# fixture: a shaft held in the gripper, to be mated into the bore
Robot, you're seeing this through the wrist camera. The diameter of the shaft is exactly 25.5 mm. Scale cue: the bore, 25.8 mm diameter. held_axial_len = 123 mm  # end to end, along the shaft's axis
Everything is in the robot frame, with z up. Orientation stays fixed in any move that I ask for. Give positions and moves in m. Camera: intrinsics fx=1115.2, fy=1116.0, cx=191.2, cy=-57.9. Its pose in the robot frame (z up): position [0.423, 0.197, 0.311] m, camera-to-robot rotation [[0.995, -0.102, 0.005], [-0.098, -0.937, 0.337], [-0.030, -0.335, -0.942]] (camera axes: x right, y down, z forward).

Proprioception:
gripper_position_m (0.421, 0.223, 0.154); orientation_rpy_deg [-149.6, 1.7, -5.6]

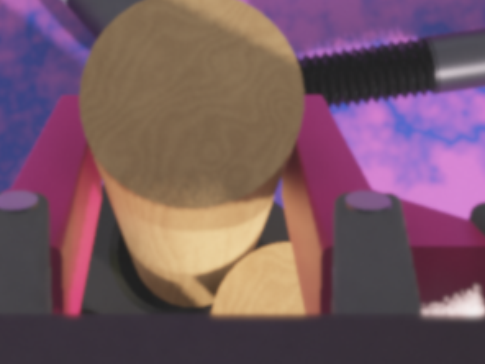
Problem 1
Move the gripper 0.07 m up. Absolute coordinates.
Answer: (0.421, 0.223, 0.224)
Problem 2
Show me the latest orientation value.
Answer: [-149.6, 1.7, -5.6]
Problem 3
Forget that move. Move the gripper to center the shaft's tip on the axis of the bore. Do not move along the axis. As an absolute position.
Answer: (0.416, 0.224, 0.154)
